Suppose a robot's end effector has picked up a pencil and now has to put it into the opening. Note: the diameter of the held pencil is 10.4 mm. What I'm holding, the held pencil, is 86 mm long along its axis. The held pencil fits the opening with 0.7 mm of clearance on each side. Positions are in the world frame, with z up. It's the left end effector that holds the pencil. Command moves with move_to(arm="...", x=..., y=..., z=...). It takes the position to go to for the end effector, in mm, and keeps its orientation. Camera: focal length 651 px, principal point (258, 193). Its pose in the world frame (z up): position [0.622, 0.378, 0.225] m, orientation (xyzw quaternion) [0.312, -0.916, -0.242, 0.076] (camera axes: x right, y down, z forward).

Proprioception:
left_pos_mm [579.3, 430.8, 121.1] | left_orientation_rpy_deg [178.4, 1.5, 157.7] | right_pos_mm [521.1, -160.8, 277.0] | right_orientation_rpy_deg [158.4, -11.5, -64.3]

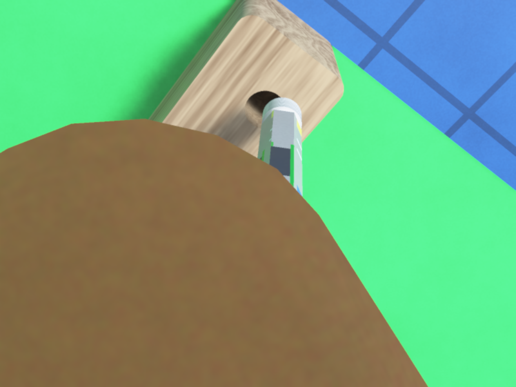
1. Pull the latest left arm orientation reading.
[178.4, 1.5, 157.7]

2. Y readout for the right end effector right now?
-160.8

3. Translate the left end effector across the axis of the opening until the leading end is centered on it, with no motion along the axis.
move_to(arm="left", x=580.6, y=436.7, z=121.1)

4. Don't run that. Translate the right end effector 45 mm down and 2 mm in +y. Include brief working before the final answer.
Now at [521.1, -160.8, 277.0]
Move by [0.0, 2.0, -45.0]
x: 521.1 + 0.0 = 521.1
y: -160.8 + 2.0 = -158.8
z: 277.0 - 45.0 = 232.0
Answer: move_to(arm="right", x=521.1, y=-158.8, z=232.0)
